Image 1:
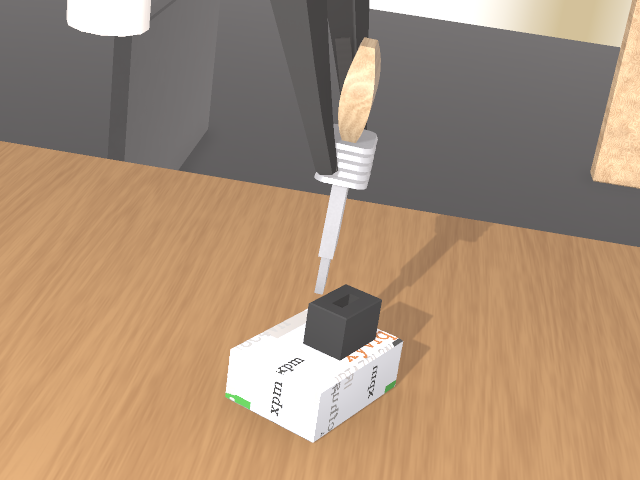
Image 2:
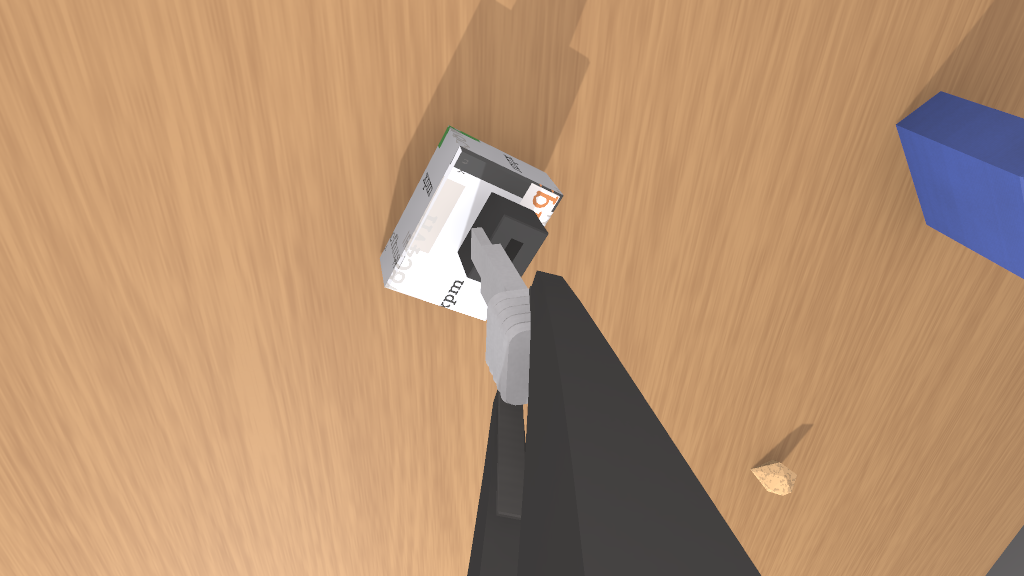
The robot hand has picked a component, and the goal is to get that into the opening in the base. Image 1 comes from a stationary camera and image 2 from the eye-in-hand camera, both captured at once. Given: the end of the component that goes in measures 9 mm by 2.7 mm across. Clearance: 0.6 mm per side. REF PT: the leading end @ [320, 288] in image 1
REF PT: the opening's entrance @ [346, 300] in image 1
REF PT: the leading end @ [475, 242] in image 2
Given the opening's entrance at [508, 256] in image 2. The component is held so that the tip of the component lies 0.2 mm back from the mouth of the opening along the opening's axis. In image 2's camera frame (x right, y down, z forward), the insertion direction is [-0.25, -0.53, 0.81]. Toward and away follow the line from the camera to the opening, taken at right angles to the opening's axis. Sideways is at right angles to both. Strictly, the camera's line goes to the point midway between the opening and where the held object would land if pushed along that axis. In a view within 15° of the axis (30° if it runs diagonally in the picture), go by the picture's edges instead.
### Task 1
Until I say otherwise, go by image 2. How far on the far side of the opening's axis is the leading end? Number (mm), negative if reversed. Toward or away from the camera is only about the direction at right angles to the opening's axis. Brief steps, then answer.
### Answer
Image 2: leading end at [475, 242], opening at [508, 256]
Image 1: leading end at [320, 288], opening at [346, 300]
Let g be the gap along the axis, d the offset away from image 2's camera, and s the offset to the right in image 2
s ≈ -6.2 mm
In image 2 it looks -7.1 mm out along the axis: 0.55 g + 0.84 d + 0.03 s = -7.1
In image 1 it looks 2.7 mm out along the axis: 0.9 g - 0.41 d + 0.16 s = 2.7
Solving: g = 0.3 mm, d = -8.4 mm
Answer: -8.4
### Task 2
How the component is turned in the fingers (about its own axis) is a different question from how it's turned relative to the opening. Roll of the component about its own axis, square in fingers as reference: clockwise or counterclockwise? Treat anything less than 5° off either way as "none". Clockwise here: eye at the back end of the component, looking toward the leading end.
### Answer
counterclockwise
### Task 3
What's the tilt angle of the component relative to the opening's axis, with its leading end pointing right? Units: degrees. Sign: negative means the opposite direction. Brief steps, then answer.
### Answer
Leading end at [475, 242]
30 mm back along its center line: [509, 304]
If it were straight, that would be at [503, 305]
The difference has a component of 6.0 px right
At about 4.45 px/mm, that's 6.0 / 4.45 = 1.3 mm
Its back end leans asin(1.3 / 30) = 2° that way, so its leading end points left
Answer: -2
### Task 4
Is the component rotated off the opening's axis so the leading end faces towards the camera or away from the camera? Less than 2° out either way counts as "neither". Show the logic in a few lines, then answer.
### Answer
If it were straight, the component would be seen about 31° from end-on
It's seen about 32° from end-on
Its back end leans 32 - 31 = 1° away from the camera, so its leading end points towards the camera
Answer: neither
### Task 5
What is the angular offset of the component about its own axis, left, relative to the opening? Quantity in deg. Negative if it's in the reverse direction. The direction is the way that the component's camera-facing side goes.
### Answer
28
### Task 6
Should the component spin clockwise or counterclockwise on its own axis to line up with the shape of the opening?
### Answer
clockwise
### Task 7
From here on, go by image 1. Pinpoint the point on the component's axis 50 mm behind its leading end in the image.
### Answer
[349, 143]
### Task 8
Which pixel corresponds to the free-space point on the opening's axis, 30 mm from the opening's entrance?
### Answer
[359, 214]
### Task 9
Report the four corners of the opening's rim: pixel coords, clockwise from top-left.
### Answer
[331, 303], [349, 293], [360, 298], [342, 307]
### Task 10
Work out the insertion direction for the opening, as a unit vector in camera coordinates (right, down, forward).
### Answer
[-0.13, 0.91, 0.40]
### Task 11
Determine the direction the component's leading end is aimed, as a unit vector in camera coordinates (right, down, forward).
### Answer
[-0.17, 0.90, 0.40]
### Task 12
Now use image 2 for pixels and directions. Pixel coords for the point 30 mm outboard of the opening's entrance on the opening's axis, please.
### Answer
[540, 319]
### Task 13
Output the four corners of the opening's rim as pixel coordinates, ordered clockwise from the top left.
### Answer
[511, 238], [523, 243], [505, 273], [492, 269]
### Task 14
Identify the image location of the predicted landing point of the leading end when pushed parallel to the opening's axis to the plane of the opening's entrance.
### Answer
[475, 242]
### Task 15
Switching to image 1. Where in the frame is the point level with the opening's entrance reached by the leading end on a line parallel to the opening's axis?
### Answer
[320, 288]
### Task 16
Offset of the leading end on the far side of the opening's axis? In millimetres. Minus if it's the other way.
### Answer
5.7
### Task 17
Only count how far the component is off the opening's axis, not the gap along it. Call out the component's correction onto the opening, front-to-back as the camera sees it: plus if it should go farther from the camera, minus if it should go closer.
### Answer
-5.7 mm
